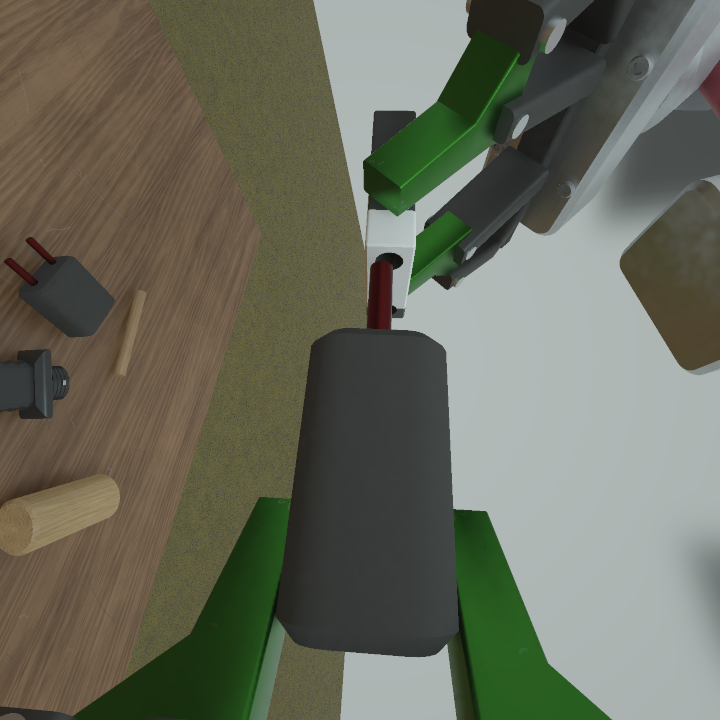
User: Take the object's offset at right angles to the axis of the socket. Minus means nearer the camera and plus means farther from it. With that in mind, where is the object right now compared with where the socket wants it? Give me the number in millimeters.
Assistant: -2 mm

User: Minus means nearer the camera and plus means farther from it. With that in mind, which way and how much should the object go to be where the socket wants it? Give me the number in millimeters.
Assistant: +2 mm

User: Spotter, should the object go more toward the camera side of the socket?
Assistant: No

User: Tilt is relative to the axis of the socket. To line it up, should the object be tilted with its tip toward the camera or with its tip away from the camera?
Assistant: Tilt it 3° with its tip toward the camera.

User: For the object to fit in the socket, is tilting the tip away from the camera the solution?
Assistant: No

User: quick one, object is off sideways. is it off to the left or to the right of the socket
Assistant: to the left

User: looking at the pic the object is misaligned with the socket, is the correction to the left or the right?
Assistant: to the right

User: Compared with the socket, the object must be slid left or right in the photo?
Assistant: Right
